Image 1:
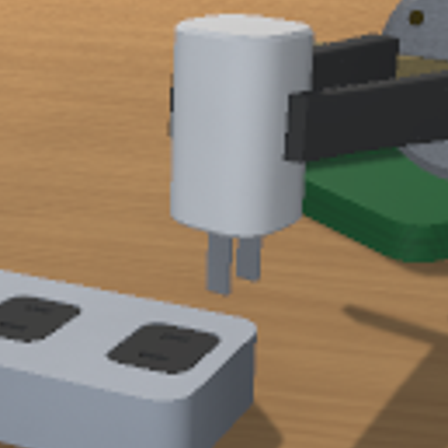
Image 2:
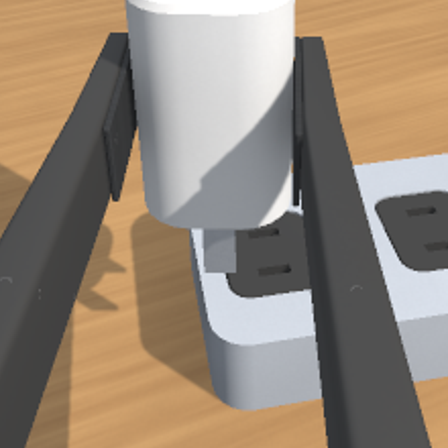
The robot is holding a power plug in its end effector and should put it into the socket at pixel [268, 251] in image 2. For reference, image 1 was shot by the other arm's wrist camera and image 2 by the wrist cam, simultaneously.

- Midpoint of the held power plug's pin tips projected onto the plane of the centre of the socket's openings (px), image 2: [224, 298]
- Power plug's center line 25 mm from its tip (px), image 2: [218, 153]
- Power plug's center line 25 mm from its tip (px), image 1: [237, 188]
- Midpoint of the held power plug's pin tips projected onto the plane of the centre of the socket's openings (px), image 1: [230, 338]
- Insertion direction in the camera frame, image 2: [0.00, 0.86, 0.52]
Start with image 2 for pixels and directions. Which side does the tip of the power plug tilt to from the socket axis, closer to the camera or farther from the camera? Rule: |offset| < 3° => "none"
none
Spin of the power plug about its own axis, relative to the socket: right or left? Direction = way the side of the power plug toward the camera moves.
Left
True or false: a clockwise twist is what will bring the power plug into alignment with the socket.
False
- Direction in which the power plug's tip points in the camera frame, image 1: [-0.05, 0.92, 0.39]
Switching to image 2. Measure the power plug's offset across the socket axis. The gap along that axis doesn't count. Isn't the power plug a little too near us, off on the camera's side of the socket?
Yes
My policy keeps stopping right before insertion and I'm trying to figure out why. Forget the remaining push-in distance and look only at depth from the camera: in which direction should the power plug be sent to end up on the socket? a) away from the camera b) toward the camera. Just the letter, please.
a
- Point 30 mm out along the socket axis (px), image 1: [167, 231]
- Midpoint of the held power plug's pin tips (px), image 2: [222, 249]
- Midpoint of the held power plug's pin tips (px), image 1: [233, 285]
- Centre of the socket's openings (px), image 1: [165, 347]
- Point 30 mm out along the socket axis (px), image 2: [268, 146]
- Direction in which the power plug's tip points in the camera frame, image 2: [0.00, 0.85, 0.53]
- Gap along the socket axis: 0.014 m
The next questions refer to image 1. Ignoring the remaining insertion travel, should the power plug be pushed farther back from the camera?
No.
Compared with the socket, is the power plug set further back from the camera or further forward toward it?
Further back
